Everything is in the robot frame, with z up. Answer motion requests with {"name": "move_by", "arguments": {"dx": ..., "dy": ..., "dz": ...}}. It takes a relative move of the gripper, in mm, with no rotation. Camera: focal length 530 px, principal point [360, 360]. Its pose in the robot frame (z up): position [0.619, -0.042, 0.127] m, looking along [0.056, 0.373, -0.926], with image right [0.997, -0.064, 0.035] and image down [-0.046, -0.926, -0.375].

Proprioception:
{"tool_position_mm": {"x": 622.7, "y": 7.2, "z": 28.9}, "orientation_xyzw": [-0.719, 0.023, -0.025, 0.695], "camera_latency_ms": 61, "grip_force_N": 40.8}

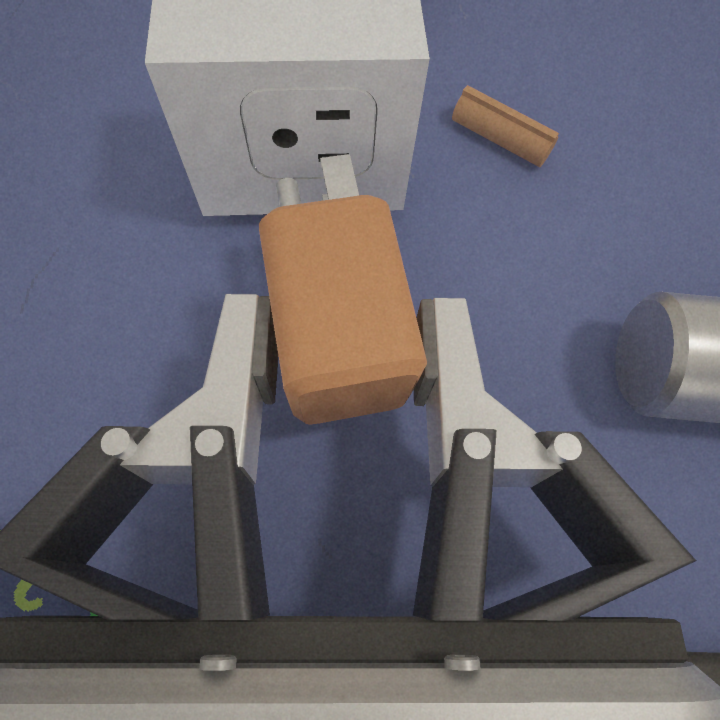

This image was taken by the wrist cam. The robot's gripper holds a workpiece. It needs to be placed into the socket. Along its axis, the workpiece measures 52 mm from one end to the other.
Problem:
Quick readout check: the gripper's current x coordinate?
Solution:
622.7 mm
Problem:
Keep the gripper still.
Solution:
{"name": "move_by", "arguments": {"dx": 0.0, "dy": 0.0, "dz": 0.0}}
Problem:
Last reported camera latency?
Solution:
61 ms
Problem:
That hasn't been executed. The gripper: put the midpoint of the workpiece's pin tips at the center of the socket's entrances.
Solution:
{"name": "move_by", "arguments": {"dx": 0.0, "dy": 10.3, "dz": 1.8}}
